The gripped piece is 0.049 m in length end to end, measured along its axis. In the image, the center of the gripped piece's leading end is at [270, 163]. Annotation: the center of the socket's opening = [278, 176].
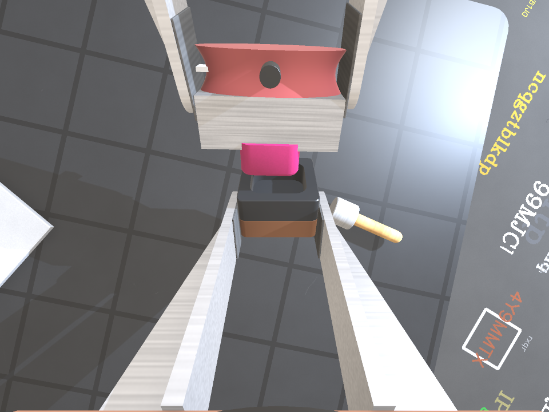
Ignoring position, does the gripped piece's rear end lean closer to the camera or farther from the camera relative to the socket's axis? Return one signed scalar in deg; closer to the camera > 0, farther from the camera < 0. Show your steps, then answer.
Tip at [270, 163]
30 mm back along its center line: [270, 98]
If it were straight, that would be at [268, 100]
The difference has a component of 2.1 px farther from the camera
At about 0.83 px/mm, that's 2.1 / 0.83 = 2.5 mm
Its rear end leans asin(2.5 / 30) = 5° that way, so its tip points closer to the camera
So: -5
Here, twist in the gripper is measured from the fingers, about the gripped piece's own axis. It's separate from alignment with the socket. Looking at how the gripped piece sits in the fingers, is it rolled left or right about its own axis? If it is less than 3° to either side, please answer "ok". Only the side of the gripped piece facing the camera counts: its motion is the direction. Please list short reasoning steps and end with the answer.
Across its tip, its midline runs from [244, 162] to [295, 163]
Square in the fingers, that would run from [244, 162] to [295, 163]
So it's rolled about 0°
So: ok
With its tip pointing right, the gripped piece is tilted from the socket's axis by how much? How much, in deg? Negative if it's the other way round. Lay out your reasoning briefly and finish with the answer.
Tip at [270, 163]
30 mm back along its center line: [270, 98]
If it were straight, that would be at [268, 100]
The difference has a component of 2.1 px right
At about 2.4 px/mm, that's 2.1 / 2.4 = 0.9 mm
Its rear end leans asin(0.9 / 30) = 2° that way, so its tip points left
So: -2
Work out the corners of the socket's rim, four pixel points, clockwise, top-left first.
[253, 162], [303, 162], [307, 193], [248, 193]
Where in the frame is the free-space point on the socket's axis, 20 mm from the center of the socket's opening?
[278, 140]
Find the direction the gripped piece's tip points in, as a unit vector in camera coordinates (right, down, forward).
[-0.03, 0.81, 0.58]
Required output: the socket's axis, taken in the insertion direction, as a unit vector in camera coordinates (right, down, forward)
[0.00, 0.76, 0.65]
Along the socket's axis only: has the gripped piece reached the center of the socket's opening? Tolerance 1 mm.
no
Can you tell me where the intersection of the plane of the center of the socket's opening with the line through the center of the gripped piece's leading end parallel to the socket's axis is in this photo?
[270, 178]
